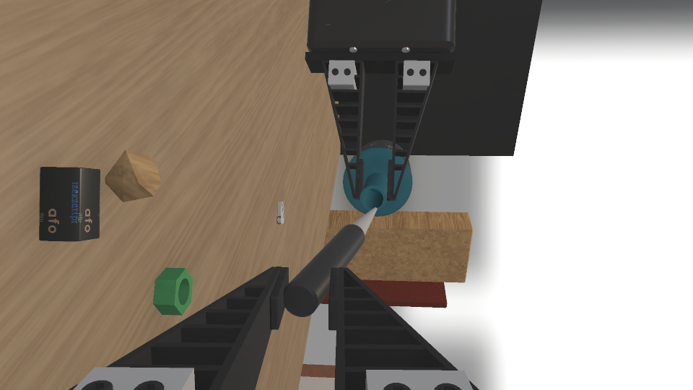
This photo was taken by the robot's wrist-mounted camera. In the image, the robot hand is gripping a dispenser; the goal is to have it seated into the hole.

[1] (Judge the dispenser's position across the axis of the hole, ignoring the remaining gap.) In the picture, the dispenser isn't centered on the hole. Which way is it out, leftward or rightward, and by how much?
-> Rightward, 2.9 mm
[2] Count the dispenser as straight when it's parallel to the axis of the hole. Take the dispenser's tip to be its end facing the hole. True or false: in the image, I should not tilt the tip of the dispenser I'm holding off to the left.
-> False
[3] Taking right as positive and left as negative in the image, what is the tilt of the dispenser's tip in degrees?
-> 7.9°
